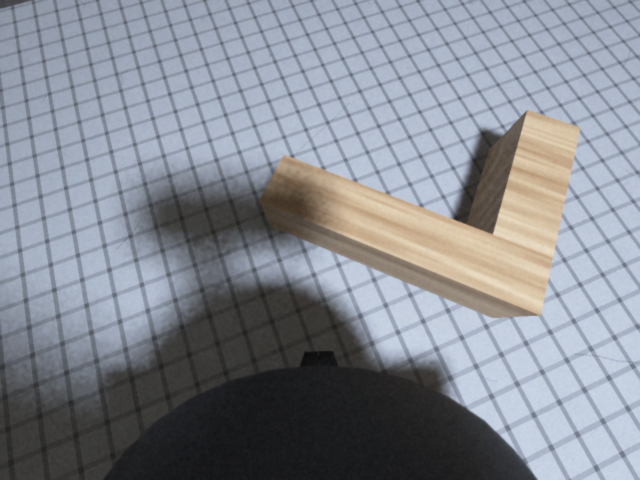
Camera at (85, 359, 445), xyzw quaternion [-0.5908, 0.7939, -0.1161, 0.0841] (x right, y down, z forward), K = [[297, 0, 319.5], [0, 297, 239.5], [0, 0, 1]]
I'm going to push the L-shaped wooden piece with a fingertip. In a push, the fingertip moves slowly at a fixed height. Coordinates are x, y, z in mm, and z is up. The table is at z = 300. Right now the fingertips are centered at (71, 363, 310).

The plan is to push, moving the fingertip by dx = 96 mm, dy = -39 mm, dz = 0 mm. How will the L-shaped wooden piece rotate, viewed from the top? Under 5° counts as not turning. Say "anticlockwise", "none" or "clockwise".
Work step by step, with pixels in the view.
The push goes from (319, 363) to (337, 151).
In the view, it goes mostly up.
The center of mass is at (438, 223). Projected to the push's height, it's at (433, 227).
The push's line passes left of the center of mass.
Pushing up, left of the center of mass, turns it clockwise.
Answer: clockwise
